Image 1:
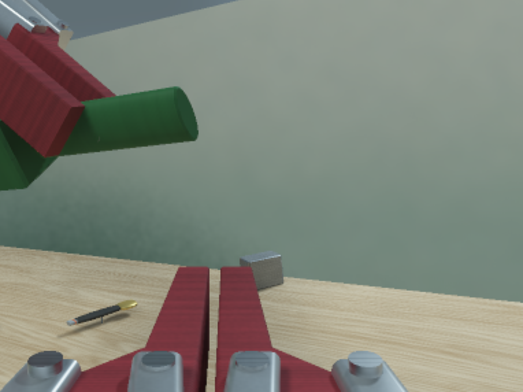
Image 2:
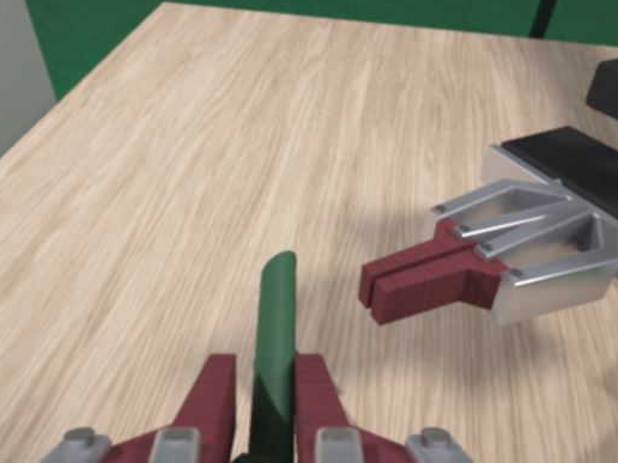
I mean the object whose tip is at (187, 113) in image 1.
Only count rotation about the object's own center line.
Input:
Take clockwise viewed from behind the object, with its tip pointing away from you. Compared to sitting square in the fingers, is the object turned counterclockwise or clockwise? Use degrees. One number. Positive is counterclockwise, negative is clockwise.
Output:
-27
